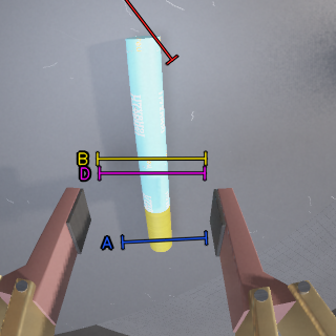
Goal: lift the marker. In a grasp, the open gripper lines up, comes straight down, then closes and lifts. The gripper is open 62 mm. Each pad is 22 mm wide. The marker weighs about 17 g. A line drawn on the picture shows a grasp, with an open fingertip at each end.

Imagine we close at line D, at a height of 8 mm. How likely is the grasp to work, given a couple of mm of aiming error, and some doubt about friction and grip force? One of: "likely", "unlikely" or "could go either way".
likely
